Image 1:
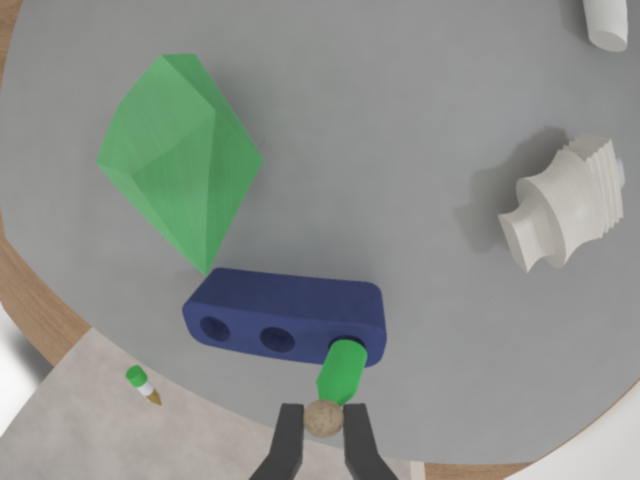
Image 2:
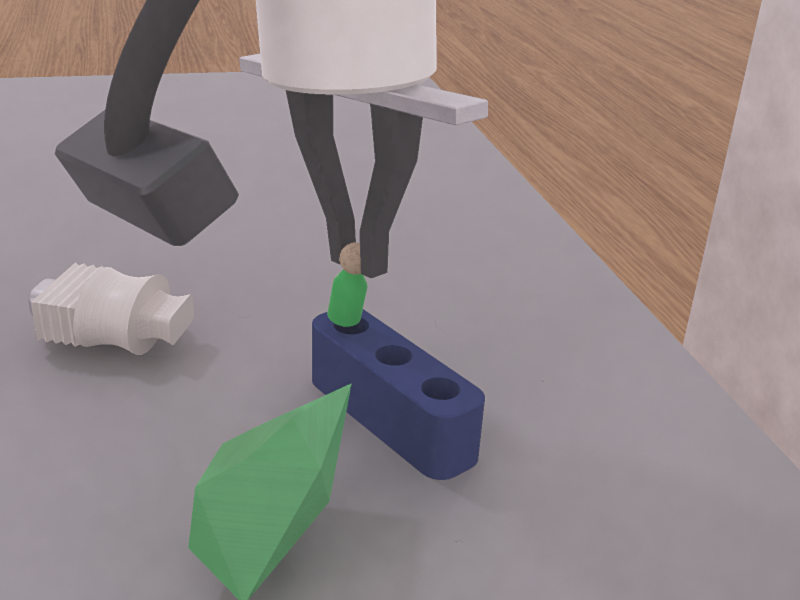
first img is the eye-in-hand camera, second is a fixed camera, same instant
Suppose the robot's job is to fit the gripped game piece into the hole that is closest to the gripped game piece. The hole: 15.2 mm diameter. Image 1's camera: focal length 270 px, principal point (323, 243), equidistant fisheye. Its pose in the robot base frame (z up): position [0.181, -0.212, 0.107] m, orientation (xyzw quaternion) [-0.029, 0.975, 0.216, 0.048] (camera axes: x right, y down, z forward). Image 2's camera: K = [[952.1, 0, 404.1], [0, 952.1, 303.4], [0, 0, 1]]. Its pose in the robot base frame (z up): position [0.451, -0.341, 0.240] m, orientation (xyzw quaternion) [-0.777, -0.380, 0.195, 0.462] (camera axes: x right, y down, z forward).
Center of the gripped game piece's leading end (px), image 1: (349, 352)
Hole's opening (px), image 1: (346, 348)
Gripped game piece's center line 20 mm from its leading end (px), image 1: (333, 393)
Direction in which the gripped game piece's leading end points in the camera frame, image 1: [0.32, -0.40, 0.86]
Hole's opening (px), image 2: (351, 325)
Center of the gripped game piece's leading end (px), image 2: (344, 316)
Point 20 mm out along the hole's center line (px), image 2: (352, 283)
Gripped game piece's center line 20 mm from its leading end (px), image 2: (351, 279)
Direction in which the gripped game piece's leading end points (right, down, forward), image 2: [-0.19, 0.76, 0.62]
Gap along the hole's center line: 5.1 mm
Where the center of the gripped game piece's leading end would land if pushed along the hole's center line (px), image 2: (343, 326)
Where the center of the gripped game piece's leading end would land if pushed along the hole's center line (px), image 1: (349, 342)

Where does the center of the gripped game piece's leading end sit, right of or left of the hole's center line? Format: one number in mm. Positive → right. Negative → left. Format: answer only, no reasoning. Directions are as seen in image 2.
-3.1

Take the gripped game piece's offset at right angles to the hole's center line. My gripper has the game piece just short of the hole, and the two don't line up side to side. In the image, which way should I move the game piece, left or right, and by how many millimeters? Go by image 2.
Right, 3.1 mm

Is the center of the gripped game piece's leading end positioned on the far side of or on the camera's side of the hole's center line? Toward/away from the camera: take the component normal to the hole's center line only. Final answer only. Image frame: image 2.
Camera's side

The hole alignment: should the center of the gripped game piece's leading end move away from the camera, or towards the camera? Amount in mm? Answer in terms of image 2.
1.3 mm away

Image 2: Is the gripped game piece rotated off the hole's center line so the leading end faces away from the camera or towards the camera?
Away

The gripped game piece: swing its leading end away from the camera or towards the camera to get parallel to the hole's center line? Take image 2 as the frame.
Towards

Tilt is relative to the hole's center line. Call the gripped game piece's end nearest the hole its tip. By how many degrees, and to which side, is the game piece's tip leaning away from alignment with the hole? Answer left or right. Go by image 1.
12 degrees, right

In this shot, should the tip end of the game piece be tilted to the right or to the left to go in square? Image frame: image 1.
It should be tilted to the left.
